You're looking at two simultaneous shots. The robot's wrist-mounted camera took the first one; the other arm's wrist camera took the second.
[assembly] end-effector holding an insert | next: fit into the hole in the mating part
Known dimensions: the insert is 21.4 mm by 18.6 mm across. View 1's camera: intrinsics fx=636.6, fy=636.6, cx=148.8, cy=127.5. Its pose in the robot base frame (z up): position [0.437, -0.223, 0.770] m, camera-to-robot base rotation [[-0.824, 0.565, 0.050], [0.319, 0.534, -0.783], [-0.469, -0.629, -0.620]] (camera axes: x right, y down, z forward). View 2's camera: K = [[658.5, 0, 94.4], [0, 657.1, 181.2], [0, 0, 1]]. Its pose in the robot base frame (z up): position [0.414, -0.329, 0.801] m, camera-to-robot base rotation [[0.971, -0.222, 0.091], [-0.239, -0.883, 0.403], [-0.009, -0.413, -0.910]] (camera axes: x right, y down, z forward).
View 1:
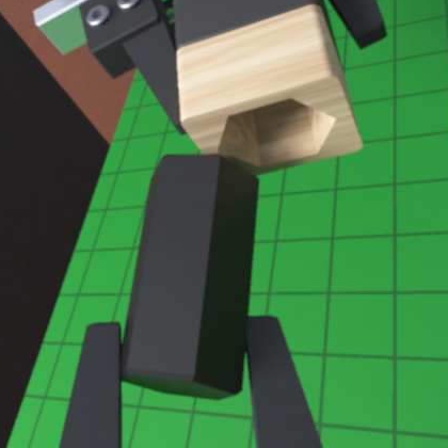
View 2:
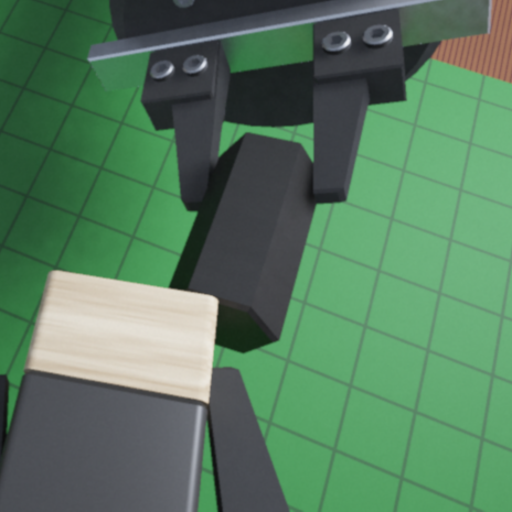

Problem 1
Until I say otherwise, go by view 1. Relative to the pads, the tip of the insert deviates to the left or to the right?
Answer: right
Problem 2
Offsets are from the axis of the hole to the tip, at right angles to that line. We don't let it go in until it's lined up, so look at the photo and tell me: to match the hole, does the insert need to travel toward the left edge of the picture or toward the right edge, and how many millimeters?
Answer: Toward the right edge, 13.8 mm
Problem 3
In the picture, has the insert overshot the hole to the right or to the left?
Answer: It has overshot to the left.
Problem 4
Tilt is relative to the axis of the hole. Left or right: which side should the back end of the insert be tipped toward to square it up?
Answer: Right
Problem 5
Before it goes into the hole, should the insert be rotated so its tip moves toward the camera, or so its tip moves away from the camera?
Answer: It should be rotated so its tip moves away from the camera.
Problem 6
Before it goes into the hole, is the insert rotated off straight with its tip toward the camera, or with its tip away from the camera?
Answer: It's rotated with its tip toward the camera.
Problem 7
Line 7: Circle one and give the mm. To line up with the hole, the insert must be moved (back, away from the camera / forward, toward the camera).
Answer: Forward, toward the camera, 7.6 mm
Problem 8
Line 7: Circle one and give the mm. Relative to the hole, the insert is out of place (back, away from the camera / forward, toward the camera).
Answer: Back, away from the camera, 7.6 mm
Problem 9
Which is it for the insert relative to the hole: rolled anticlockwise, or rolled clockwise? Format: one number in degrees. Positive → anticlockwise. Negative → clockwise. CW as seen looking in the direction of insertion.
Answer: -7
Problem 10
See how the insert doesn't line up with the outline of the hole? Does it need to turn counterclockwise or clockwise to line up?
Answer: counterclockwise
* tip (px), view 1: (203, 175)
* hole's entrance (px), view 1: (274, 135)
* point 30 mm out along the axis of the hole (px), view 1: (301, 297)
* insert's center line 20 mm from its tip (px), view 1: (190, 277)
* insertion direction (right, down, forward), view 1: [-0.02, -0.82, 0.58]
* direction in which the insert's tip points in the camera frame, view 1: [0.16, -0.86, 0.49]
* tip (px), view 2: (217, 325)
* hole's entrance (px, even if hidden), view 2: (130, 313)
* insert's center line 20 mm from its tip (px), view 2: (247, 235)
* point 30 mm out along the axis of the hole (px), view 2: (154, 174)
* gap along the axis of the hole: 0.0021 m
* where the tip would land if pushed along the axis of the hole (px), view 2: (216, 337)
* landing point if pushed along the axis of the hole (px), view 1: (203, 165)
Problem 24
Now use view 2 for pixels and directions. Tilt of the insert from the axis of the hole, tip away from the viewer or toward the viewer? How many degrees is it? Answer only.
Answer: toward, 1°
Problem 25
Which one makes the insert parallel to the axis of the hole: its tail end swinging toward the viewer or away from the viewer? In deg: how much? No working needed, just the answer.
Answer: toward, 1°
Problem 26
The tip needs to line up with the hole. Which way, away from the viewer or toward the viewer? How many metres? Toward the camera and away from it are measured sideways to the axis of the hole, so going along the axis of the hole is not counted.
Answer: toward, 0.0041 m
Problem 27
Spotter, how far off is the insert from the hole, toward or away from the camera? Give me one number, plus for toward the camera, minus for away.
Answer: -4.1 mm
